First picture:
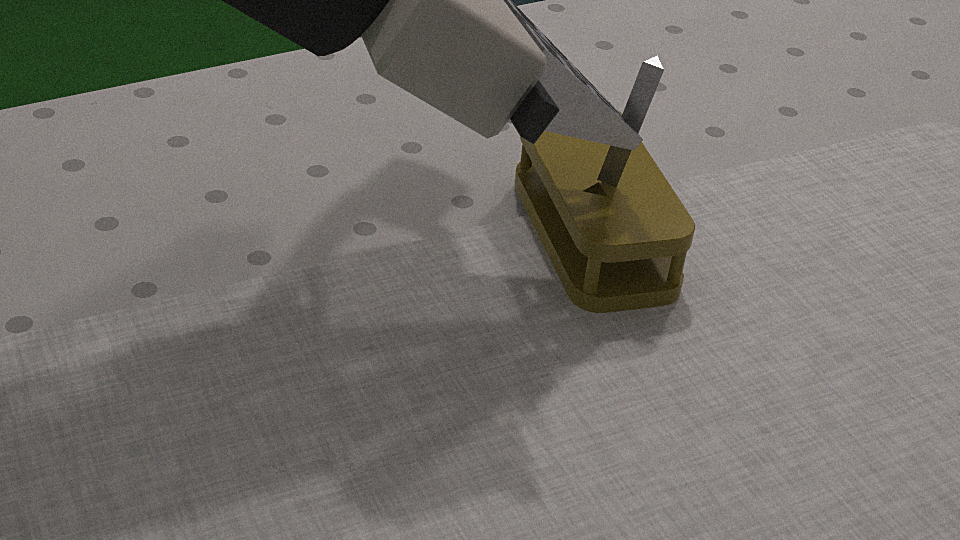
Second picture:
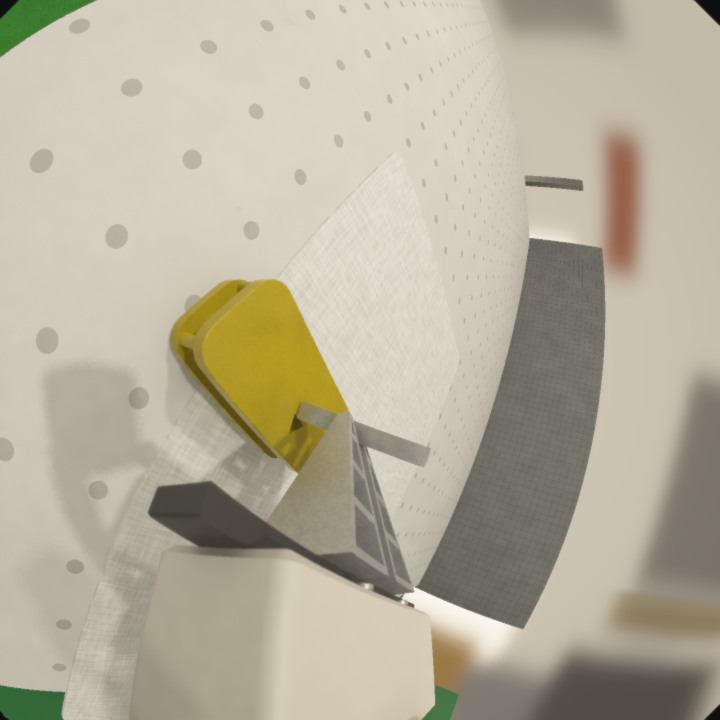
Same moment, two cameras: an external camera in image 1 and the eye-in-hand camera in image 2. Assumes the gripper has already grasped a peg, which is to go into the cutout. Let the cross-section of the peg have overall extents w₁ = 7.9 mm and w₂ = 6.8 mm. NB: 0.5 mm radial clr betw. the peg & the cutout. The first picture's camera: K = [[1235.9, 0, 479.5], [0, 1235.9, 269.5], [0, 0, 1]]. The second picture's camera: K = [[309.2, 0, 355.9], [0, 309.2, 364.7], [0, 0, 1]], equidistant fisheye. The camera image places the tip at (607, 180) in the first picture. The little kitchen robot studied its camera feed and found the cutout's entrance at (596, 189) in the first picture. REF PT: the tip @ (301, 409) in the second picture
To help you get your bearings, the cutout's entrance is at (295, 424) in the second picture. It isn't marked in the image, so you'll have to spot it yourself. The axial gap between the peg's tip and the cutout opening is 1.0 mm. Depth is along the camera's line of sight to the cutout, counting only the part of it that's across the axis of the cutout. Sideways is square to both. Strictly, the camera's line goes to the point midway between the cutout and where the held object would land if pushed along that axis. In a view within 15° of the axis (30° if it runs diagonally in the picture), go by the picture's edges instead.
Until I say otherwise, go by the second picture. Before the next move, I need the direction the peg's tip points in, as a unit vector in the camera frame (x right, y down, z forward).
[-0.89, -0.27, 0.37]
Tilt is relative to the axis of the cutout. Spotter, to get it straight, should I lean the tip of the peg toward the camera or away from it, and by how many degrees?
Away from the camera, 12°
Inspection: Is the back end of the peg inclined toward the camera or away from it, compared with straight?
The back end is inclined 12° away from the camera.
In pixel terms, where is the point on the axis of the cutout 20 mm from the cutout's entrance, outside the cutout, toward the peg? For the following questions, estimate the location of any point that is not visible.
(330, 440)
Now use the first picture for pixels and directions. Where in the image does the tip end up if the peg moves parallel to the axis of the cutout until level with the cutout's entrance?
(607, 182)
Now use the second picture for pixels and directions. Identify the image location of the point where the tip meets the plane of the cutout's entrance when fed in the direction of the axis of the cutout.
(300, 409)
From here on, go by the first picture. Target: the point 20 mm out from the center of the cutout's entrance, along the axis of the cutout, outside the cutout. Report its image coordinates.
(603, 144)
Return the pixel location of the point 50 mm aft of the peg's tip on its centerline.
(648, 78)
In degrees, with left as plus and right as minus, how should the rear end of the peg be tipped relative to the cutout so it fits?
+9°
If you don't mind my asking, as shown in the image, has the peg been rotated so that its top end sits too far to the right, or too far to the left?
Its top end sits 9° too far to the right.
